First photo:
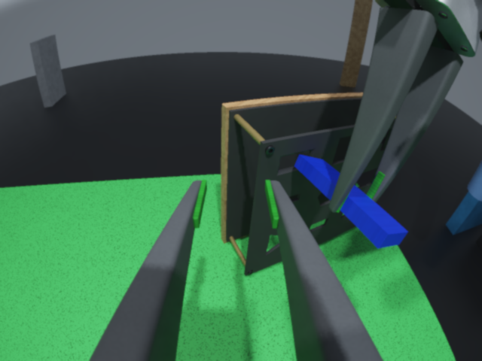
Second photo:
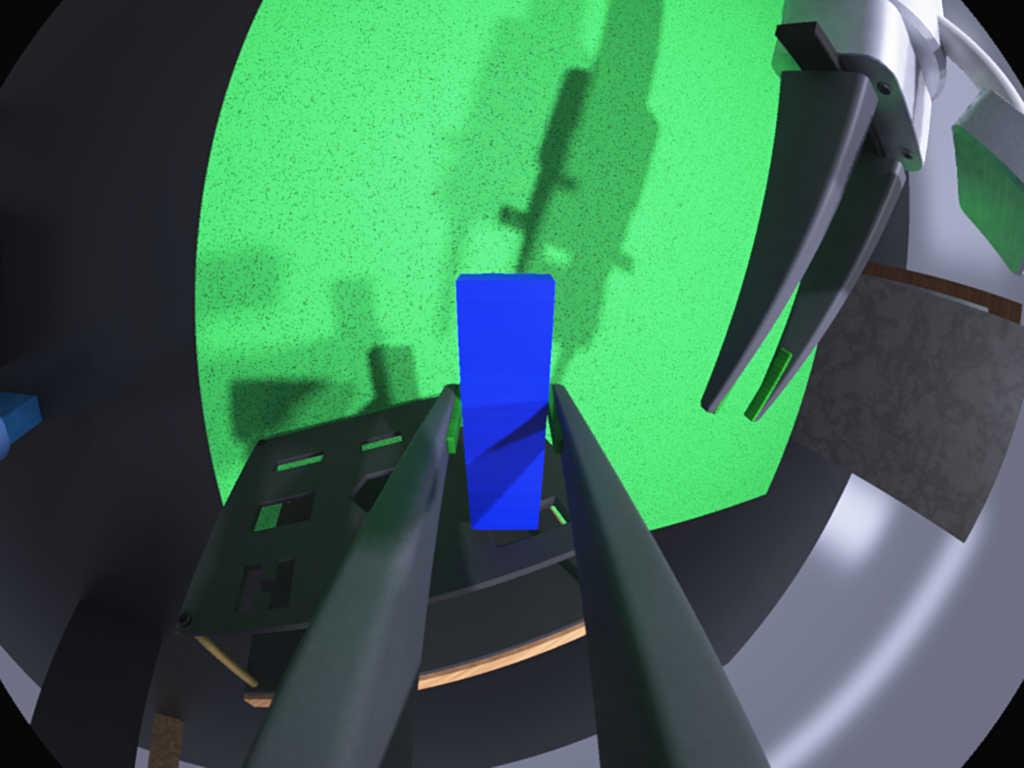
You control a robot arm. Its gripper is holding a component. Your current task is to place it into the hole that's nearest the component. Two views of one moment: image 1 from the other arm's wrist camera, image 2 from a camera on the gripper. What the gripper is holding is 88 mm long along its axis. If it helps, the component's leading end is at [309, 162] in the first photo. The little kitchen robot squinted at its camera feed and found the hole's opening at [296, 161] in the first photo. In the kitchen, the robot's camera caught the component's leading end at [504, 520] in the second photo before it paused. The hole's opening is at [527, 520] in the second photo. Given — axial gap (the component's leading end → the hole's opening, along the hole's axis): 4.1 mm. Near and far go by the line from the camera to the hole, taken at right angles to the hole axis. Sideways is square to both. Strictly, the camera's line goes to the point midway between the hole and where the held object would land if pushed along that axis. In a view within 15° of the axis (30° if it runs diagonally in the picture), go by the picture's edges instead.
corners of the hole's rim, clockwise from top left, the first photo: [282, 158], [312, 151], [309, 165], [279, 172]
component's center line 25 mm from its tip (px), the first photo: [328, 179]
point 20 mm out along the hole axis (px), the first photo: [312, 177]
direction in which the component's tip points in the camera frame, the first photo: [-0.34, -0.51, 0.79]
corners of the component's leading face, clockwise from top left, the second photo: [473, 510], [535, 510], [537, 529], [471, 529]
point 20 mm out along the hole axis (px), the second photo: [522, 480]
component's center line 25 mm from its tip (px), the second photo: [504, 470]
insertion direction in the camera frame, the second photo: [0.12, 0.92, 0.38]
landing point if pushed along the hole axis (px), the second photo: [505, 527]
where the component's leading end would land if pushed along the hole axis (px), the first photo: [305, 159]
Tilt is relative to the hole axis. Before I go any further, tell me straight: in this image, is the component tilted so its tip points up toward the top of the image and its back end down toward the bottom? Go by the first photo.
No
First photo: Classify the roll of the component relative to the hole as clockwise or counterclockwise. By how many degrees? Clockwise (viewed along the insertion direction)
19 degrees clockwise
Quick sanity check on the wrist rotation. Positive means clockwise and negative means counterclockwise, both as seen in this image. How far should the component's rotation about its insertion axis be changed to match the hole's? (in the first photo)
-19°
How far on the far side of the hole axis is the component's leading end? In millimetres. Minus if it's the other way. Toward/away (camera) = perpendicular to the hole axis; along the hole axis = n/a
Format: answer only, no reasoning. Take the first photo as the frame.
6.6
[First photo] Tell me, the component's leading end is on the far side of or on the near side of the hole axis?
far side
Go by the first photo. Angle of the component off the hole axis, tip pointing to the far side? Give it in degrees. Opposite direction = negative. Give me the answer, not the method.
9
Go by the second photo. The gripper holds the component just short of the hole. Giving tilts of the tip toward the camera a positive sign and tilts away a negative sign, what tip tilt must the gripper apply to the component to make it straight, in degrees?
+6°
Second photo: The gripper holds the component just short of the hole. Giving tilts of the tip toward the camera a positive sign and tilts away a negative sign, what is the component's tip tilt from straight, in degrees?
-6°
